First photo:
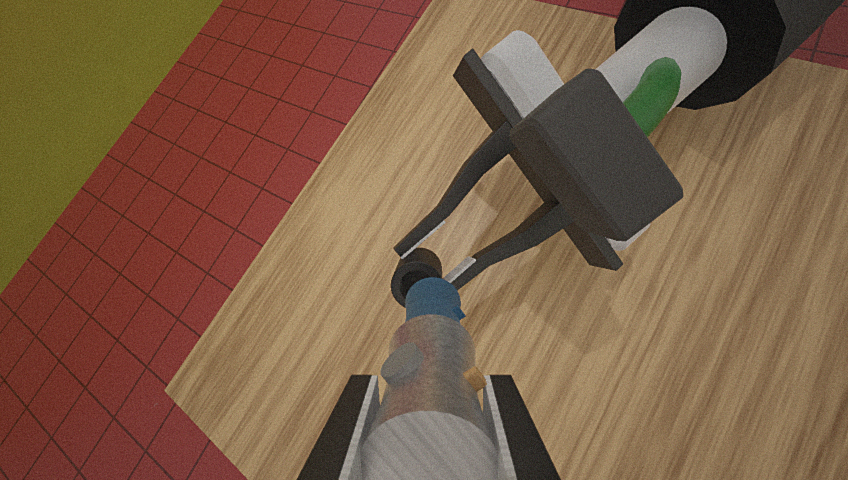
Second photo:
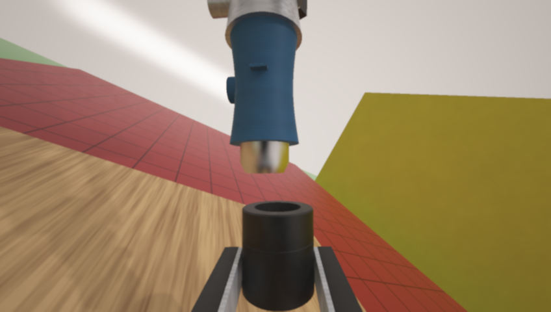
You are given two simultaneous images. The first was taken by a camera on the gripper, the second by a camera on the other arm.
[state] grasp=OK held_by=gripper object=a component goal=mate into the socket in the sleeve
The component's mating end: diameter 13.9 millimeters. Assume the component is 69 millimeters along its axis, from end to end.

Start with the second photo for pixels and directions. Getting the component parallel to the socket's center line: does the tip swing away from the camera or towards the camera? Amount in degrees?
0 degrees
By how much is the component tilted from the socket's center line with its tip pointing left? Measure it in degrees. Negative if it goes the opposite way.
0
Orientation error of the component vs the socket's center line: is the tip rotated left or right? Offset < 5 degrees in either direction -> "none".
none
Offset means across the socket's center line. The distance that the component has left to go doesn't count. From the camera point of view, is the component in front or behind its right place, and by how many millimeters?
In front, 6.0 mm
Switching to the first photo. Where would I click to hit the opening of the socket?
[416, 286]
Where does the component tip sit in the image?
[433, 294]
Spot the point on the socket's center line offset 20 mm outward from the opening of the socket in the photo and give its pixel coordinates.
[413, 307]
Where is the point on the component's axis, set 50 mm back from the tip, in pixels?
[431, 385]
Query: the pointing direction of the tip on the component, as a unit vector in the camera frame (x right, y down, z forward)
[0.04, -0.22, 0.97]
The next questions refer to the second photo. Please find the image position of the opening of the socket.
[277, 206]
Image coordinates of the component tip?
[264, 172]
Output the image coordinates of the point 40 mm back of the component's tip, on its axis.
[263, 36]
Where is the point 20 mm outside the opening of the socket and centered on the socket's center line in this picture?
[277, 142]
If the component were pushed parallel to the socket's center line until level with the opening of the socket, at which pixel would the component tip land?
[264, 211]
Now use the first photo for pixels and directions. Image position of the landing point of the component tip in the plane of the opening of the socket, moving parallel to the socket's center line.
[433, 284]
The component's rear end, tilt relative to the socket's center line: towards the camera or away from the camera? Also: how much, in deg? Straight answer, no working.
0 degrees
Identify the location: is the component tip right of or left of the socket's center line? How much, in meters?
right, 0.0068 m
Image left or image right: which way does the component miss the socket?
Image right
